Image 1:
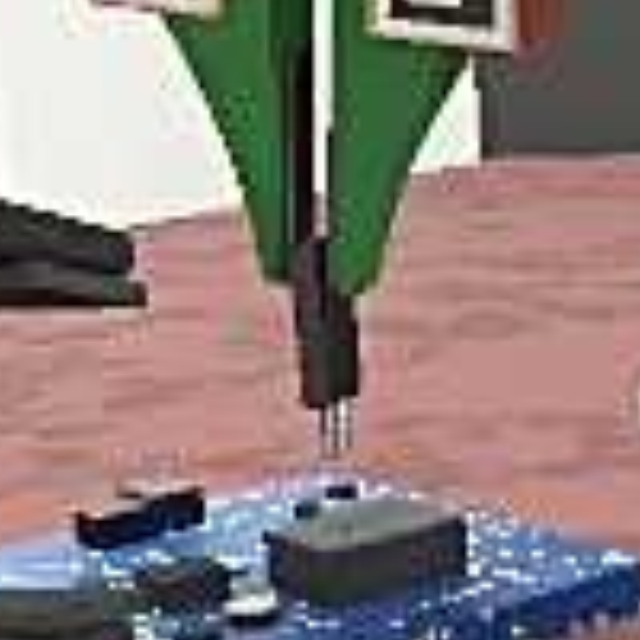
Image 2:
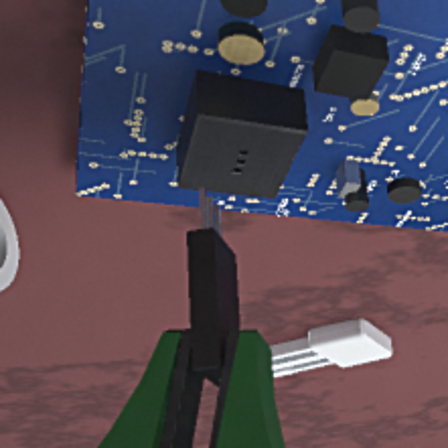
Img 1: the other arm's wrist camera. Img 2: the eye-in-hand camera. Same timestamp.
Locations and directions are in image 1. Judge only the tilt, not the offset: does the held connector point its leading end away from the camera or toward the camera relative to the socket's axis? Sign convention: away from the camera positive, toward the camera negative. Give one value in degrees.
0
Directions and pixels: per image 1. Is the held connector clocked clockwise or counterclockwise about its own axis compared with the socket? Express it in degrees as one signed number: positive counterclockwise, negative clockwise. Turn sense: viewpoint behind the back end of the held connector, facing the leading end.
29
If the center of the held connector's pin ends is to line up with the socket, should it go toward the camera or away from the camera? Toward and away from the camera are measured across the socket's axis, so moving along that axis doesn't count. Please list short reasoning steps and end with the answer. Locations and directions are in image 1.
Image 1: leading end at [338, 456], socket at [363, 521]
Image 2: leading end at [209, 197], socket at [240, 162]
Let g be the gap along the axis, d the offset away from image 1's camera, and s the offset to the right in image 1
s ≈ -2.3 mm
In image 1 it looks 7.9 mm out along the axis: 0.97 g + 0.26 d = 7.9
In image 2 it looks -4.3 mm across the axis (right is positive): 0.71 d - 0.71 s = -4.3
Solving: g = 10.4 mm, d = -8.4 mm
Answer: Away
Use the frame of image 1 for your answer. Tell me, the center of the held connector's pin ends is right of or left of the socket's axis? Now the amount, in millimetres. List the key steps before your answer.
Leading end at [338, 456], socket at [363, 521]
Gap along the axis ≈ 10.5 mm
Pushed straight in, it lands at [345, 541]
Its miss has a component of 19.1 px left
Scale that way ≈ 8.16 px/mm
Offset = 19.1 / 8.16 = 2.3 mm
Answer: Left, 2.3 mm
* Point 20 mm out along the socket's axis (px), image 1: [349, 364]
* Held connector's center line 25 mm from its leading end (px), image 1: [319, 248]
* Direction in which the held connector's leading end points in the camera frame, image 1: [0.07, 0.97, 0.23]
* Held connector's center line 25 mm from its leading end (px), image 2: [218, 368]
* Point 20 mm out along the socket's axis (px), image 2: [248, 281]
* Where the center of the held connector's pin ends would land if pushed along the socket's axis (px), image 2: [206, 133]
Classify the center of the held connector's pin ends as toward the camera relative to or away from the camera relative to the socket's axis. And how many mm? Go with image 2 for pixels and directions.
Toward, 7.6 mm
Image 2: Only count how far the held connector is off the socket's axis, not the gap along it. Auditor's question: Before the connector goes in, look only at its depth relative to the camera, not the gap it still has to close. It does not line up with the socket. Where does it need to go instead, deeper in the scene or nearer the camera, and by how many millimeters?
Deeper in the scene, 7.6 mm
